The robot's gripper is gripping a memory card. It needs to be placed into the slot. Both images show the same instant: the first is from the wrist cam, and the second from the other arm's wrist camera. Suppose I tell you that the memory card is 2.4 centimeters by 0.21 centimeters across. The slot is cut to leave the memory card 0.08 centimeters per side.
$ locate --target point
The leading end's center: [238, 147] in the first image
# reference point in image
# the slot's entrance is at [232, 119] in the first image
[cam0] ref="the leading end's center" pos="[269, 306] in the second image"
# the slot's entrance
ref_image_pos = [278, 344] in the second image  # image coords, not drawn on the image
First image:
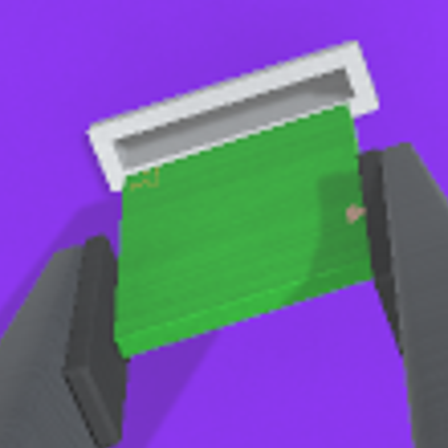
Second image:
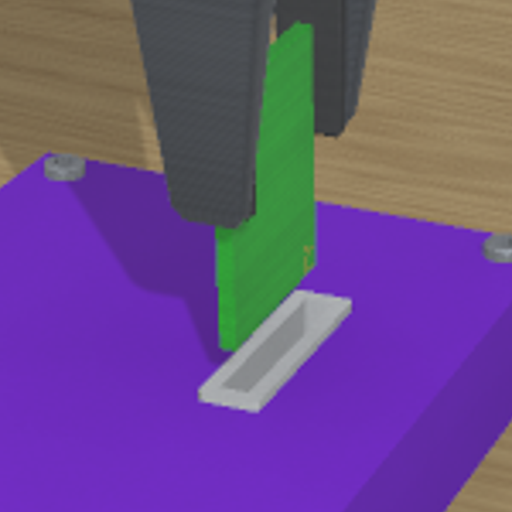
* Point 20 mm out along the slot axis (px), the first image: [231, 207]
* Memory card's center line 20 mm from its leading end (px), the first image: [244, 241]
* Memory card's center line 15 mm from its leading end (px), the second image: [266, 193]
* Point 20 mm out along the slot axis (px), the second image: [278, 192]
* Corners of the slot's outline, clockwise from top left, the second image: [305, 298], [332, 303], [248, 392], [219, 386]
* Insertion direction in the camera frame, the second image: [-0.04, 0.90, 0.44]
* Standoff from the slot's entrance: 0.005 m
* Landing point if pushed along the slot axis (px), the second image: [269, 343]
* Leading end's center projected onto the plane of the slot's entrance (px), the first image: [238, 127]
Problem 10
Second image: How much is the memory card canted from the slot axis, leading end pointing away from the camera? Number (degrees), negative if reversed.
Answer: +1
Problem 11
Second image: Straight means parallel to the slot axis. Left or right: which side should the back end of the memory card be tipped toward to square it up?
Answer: Right
